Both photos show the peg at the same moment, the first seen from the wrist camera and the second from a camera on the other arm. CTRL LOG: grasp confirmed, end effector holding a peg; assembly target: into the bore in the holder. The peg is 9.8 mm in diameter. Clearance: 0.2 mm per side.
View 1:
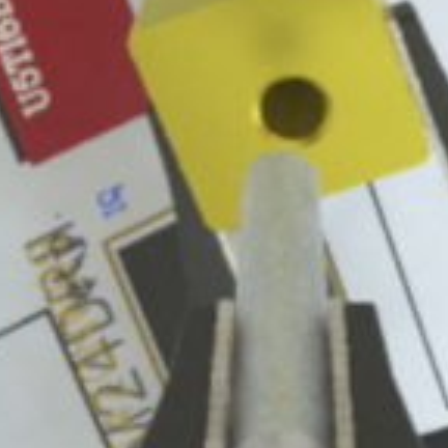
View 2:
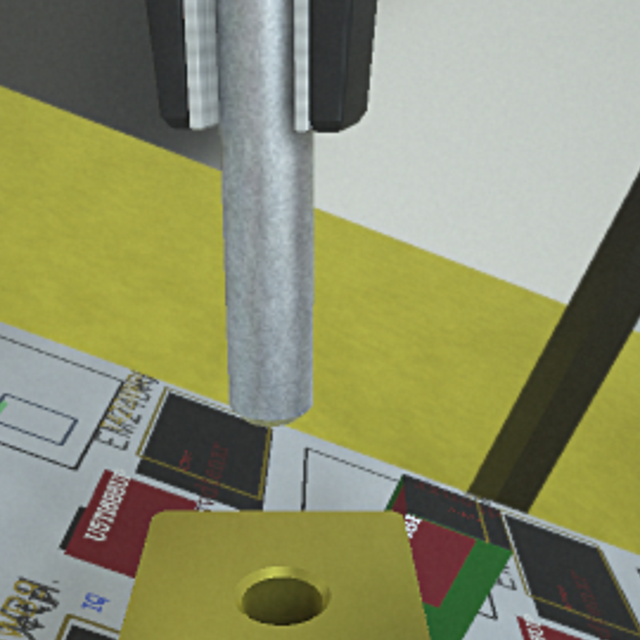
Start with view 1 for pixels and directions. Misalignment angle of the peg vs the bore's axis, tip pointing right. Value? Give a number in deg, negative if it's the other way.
0
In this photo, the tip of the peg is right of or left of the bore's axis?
Left
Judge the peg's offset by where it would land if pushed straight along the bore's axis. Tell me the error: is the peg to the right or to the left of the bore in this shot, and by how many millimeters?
To the left, 1.7 millimeters
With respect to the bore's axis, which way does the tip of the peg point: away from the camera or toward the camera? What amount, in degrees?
0°
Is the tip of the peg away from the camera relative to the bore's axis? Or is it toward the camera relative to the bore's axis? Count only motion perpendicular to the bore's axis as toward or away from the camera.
Toward
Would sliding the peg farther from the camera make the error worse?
No
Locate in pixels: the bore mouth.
(292, 111)
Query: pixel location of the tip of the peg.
(281, 178)
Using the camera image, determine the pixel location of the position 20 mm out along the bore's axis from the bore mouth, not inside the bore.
(293, 175)
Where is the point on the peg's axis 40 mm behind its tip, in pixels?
(281, 377)
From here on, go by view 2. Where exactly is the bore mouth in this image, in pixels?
(281, 594)
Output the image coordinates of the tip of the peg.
(271, 414)
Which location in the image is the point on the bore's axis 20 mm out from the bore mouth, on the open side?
(279, 452)
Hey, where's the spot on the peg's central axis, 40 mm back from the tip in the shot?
(265, 52)
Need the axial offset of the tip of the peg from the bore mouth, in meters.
0.0239 m
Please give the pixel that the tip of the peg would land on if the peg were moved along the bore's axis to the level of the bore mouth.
(274, 583)
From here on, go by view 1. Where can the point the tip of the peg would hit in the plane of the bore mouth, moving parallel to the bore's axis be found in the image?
(281, 101)
